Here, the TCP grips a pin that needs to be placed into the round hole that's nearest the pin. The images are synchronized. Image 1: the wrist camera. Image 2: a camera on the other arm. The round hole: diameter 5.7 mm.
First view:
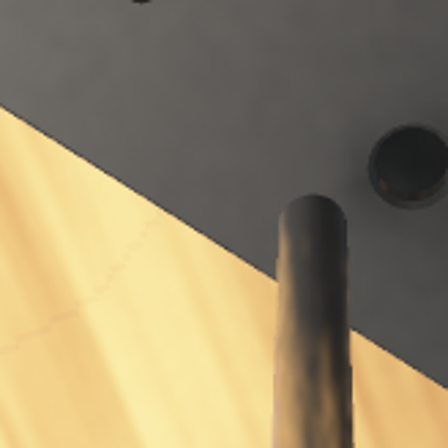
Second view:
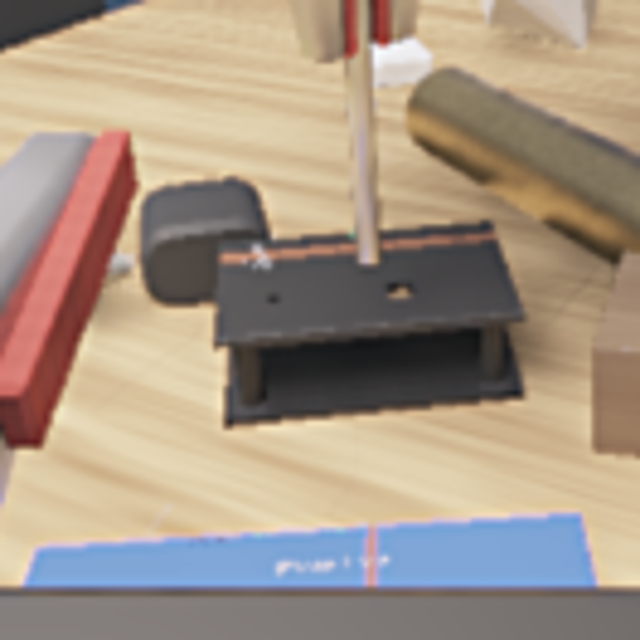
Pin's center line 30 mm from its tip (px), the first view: (312, 435)
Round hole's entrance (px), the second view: (400, 288)
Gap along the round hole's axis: 8.4 mm

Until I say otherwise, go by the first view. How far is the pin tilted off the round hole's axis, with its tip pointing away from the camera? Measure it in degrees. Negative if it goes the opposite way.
-1
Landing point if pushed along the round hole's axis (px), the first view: (312, 178)
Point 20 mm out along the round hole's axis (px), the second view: (394, 189)
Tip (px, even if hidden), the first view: (312, 222)
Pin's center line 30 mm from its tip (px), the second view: (360, 104)
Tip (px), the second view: (369, 261)
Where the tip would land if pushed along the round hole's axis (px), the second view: (372, 302)
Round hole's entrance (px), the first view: (413, 167)

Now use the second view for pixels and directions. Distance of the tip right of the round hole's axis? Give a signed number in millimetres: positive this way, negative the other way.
-5.3

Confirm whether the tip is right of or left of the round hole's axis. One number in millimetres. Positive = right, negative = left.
-5.3

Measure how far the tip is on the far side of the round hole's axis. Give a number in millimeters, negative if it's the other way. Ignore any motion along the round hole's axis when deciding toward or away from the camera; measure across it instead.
-5.1

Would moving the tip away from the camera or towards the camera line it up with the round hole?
Away
